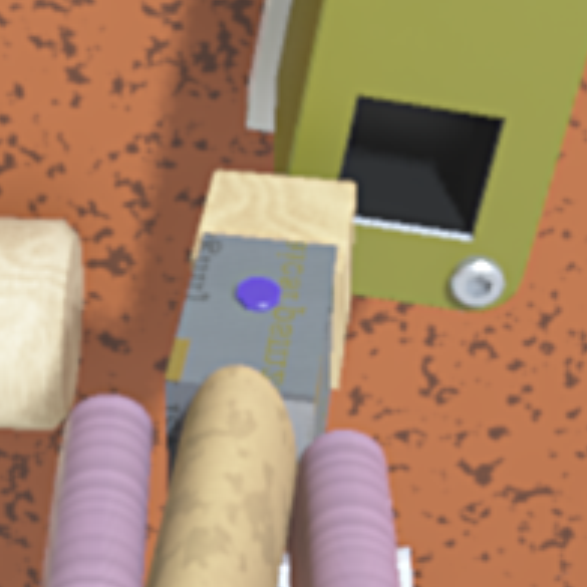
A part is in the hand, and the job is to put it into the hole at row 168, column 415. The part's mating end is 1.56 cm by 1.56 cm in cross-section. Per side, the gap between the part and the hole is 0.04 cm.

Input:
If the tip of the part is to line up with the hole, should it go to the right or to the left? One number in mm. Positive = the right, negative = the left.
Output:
15
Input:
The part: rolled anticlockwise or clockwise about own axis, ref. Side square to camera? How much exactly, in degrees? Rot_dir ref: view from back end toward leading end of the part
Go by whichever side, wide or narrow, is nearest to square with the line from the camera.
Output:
8° anticlockwise
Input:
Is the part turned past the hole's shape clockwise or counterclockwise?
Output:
counterclockwise
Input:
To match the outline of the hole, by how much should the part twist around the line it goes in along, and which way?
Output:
Clockwise, 9°.
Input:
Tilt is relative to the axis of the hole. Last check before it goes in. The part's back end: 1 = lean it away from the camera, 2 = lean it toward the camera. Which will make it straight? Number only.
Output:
2
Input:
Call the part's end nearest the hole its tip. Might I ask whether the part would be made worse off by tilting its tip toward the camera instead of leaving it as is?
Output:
Yes
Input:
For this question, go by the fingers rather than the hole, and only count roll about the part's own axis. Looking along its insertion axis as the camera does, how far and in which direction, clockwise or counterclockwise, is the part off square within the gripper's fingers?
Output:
It's 11° counterclockwise off square in the fingers.
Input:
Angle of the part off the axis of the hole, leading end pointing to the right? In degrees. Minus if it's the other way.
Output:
7
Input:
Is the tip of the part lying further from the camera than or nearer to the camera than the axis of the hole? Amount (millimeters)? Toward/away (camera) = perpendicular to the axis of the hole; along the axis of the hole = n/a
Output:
3 mm further
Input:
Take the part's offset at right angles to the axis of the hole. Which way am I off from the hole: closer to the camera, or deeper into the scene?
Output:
Deeper into the scene.
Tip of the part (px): (284, 230)
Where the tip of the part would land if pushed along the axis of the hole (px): (284, 198)
